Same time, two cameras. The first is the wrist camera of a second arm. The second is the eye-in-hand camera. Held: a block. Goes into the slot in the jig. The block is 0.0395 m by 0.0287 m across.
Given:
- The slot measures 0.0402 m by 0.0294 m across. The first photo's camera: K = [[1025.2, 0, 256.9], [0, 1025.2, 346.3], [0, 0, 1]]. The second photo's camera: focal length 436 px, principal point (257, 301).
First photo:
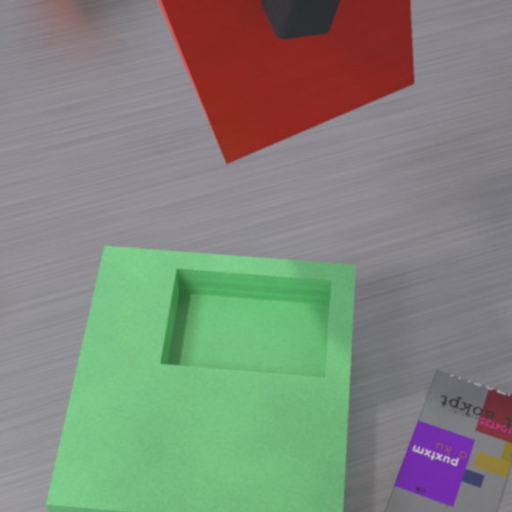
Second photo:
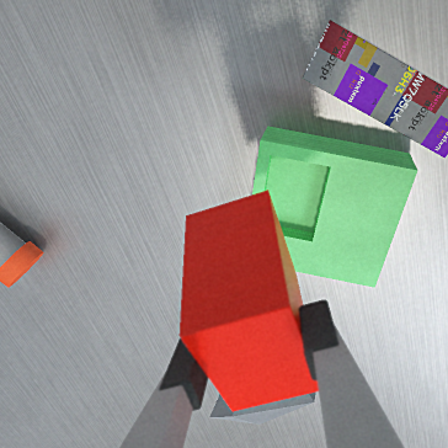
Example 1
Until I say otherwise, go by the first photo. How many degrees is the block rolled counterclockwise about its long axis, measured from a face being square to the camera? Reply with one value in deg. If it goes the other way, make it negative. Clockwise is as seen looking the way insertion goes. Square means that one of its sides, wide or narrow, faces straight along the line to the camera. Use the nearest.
+10

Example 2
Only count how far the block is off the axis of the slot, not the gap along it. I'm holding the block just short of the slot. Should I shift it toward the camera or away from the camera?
I should shift it toward the camera.

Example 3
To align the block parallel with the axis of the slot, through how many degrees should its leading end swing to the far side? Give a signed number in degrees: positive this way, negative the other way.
-14

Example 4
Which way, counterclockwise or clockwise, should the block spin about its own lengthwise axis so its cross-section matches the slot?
Clockwise

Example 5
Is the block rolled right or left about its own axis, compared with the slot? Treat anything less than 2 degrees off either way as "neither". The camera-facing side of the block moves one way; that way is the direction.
Right

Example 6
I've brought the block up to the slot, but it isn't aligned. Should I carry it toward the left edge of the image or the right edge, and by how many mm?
The left edge, 8.9 mm

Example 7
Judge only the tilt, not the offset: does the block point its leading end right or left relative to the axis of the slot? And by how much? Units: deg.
Right, 10 degrees

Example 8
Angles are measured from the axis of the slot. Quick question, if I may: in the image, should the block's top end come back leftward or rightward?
It should come back 10° rightward.
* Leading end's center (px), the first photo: (293, 68)
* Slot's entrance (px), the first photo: (248, 321)
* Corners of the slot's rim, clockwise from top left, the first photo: (176, 268), (331, 280), (325, 377), (160, 363)
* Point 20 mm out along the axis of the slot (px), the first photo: (247, 272)
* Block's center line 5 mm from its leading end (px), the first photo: (290, 53)
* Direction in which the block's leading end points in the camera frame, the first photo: [0.17, 0.33, 0.93]
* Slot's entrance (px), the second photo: (292, 200)
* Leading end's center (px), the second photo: (245, 246)
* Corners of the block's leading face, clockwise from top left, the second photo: (185, 215), (268, 189), (296, 274), (226, 293)
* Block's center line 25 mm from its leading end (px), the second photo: (250, 295)
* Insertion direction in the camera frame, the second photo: [0.15, -0.56, 0.81]
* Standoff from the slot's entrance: 70.4 mm
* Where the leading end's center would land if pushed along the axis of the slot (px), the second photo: (269, 180)
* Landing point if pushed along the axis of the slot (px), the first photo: (284, 282)
